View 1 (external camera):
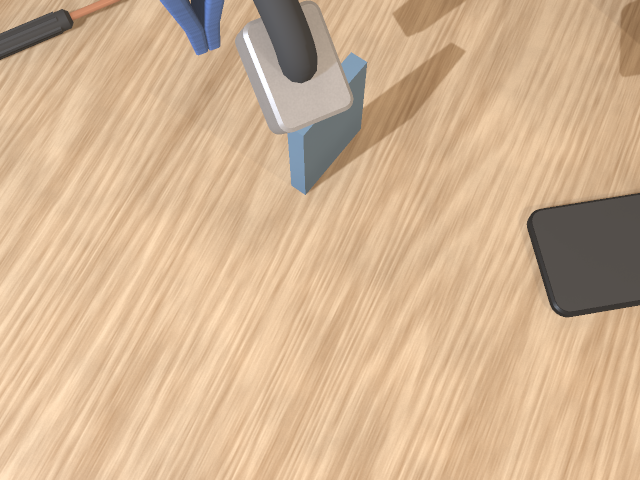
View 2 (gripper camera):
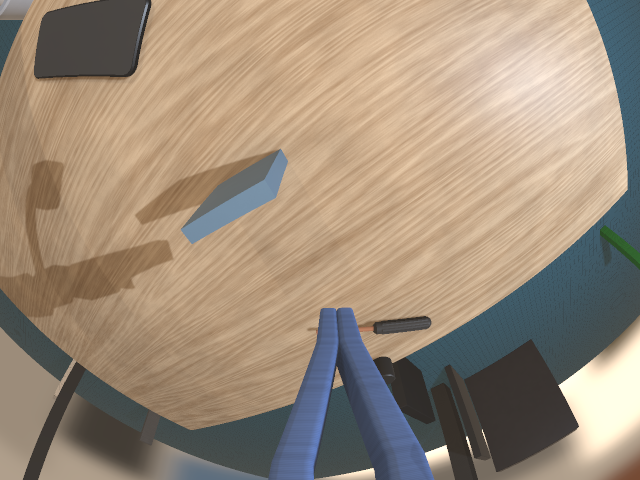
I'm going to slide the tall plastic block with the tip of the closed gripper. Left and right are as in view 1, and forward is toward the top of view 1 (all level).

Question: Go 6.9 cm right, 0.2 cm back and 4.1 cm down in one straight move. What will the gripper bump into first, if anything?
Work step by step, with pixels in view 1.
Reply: Path of the gripper's tip: (201, 36) to (330, 83)
Height above the table: 13.6 cm to 9.5 cm
Nothing is in the way.
Answer: Nothing
